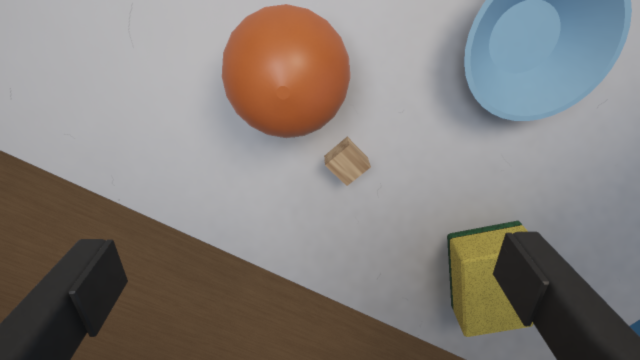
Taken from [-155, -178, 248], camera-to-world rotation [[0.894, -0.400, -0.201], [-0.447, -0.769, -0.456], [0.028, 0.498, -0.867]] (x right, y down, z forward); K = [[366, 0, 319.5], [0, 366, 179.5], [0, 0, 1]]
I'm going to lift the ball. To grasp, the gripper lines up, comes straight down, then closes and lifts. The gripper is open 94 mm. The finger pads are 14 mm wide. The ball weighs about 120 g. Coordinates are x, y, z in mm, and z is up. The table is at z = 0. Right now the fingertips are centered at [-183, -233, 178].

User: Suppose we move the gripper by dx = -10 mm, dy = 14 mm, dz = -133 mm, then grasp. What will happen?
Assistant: It's held firmly, and lifts cleanly.

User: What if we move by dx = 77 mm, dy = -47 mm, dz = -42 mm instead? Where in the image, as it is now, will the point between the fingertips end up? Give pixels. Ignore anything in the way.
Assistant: [556, 190]

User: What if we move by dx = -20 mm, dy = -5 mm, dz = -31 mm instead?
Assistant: [265, 226]

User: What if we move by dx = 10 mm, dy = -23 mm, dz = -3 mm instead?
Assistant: [380, 292]

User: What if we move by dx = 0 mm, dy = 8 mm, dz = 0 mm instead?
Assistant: [297, 234]

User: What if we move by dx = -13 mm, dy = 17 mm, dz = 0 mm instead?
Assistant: [231, 228]

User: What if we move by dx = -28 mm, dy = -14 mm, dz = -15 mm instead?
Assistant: [253, 286]
